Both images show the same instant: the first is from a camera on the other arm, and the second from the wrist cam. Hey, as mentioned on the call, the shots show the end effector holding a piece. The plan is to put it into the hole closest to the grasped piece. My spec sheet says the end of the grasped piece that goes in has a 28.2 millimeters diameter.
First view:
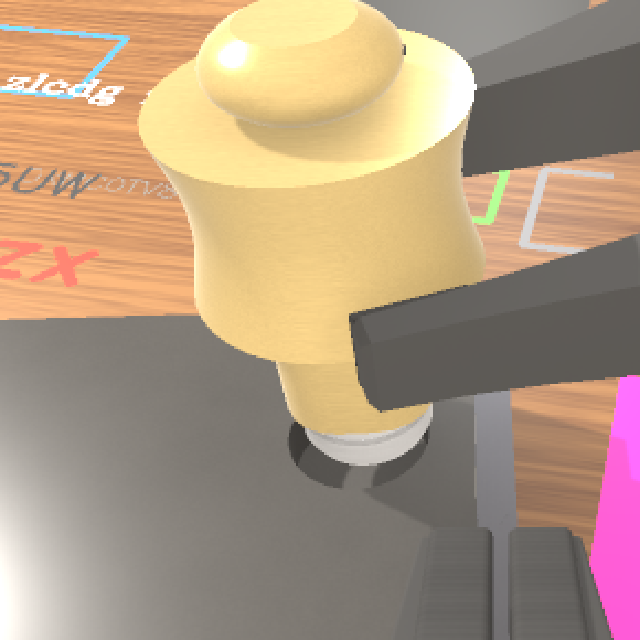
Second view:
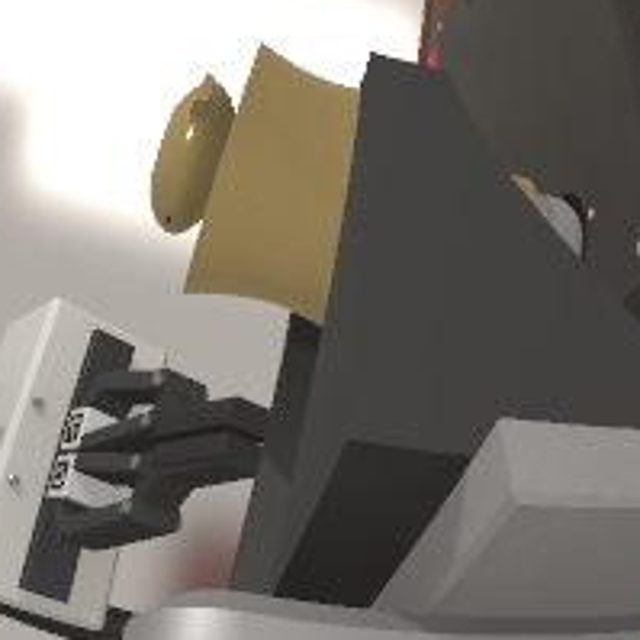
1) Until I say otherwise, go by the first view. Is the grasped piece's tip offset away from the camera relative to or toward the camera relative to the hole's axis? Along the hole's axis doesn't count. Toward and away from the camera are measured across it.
Away
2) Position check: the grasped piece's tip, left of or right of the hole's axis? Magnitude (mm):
2.8 mm right
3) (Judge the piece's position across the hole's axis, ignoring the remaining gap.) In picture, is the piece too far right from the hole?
Yes
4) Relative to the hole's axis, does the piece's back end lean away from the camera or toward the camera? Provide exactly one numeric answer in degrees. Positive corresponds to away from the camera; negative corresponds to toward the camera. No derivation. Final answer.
2.6
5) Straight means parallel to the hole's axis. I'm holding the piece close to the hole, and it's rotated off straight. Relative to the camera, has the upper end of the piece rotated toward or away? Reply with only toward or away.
away
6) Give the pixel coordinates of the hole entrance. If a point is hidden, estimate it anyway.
[359, 433]
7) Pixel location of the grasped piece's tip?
[370, 422]
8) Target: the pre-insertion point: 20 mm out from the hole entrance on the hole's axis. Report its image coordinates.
[348, 368]
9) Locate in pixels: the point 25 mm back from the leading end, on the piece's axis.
[353, 335]
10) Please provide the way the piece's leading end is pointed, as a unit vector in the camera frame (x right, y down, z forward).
[0.05, 0.70, 0.71]
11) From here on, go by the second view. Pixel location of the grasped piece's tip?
[553, 261]
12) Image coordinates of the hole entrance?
[555, 258]
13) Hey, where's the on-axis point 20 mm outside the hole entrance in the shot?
[475, 242]
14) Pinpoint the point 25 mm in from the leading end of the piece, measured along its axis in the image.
[452, 235]
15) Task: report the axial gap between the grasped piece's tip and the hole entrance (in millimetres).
1.5
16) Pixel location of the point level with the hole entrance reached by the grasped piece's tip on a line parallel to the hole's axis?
[559, 262]
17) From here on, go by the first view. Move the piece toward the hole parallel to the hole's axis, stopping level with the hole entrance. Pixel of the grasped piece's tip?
[370, 427]
